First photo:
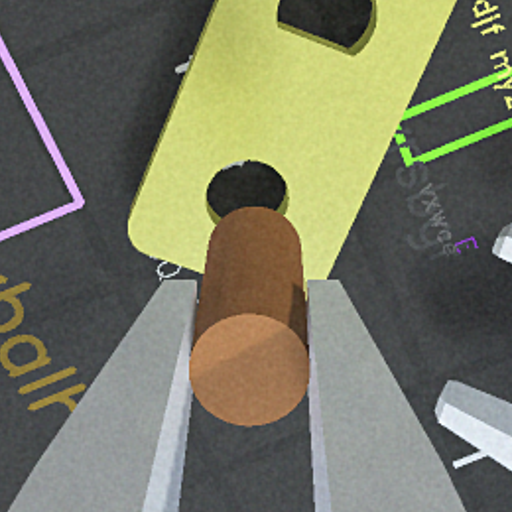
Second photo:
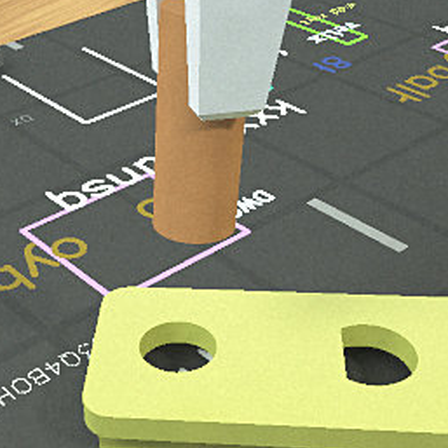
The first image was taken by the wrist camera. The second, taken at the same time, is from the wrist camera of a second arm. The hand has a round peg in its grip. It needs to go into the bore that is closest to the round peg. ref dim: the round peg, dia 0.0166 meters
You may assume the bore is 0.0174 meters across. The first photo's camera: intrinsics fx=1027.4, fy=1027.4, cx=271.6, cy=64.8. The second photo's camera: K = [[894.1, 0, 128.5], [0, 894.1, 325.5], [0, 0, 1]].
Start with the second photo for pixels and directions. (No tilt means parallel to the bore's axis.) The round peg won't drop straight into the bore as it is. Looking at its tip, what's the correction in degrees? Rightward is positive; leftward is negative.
+3°

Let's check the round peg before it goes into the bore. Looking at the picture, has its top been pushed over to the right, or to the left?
Right

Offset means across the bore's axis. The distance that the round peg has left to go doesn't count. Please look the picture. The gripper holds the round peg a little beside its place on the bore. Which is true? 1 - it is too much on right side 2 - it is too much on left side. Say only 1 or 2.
1

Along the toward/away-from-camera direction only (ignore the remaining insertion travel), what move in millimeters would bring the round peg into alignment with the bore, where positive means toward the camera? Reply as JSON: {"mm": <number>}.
{"mm": 2}

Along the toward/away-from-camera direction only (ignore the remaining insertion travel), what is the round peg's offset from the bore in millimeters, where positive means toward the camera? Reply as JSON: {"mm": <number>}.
{"mm": -2}

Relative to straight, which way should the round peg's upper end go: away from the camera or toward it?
Its upper end should go toward the camera.
